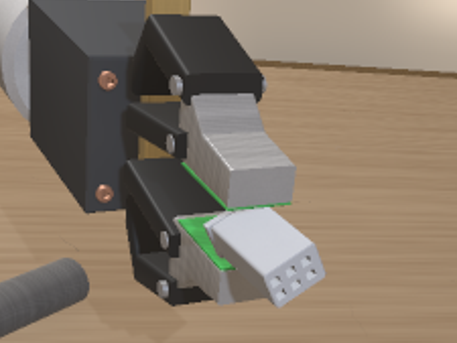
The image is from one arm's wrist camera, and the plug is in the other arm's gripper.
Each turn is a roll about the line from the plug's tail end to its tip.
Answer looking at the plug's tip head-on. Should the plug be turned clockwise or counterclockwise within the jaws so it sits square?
clockwise
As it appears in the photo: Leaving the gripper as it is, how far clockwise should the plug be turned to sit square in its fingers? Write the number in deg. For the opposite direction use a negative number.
27
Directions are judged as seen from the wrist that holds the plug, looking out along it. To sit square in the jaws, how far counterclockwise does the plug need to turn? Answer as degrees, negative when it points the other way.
27
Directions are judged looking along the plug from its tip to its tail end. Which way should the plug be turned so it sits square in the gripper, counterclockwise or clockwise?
clockwise
